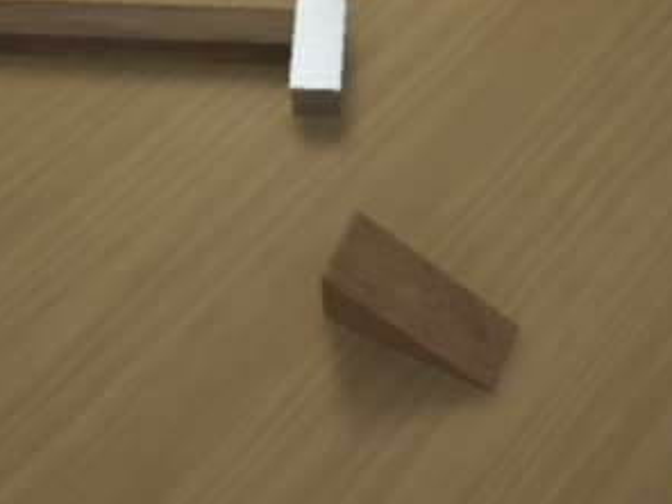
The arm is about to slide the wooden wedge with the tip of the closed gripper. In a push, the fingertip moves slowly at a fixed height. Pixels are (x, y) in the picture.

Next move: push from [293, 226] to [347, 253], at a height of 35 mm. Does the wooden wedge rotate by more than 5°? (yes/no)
no
